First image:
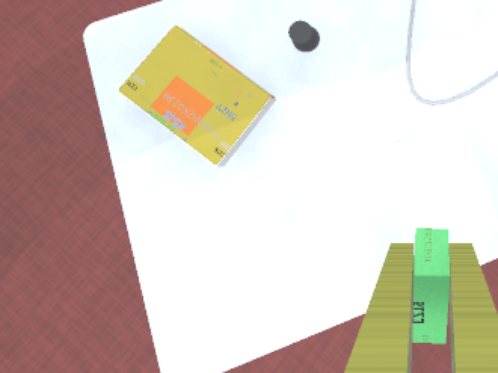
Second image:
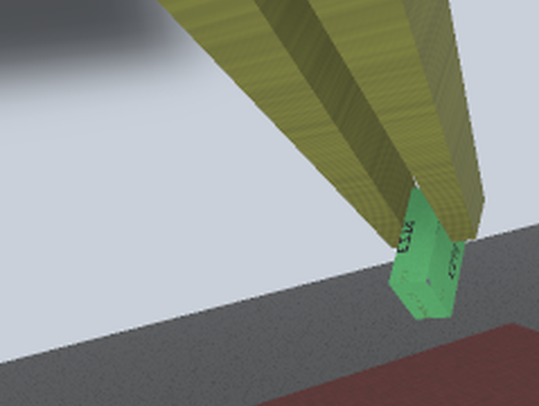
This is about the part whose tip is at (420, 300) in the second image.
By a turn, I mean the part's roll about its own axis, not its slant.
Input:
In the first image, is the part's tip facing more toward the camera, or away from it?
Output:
away
